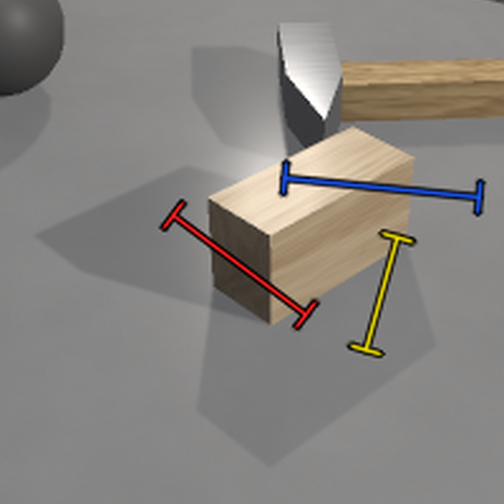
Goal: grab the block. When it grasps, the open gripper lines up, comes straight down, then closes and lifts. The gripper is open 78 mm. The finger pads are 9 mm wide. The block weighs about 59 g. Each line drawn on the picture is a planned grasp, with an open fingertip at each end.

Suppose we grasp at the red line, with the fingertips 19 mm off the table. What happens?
It's held firmly, and lifts cleanly.
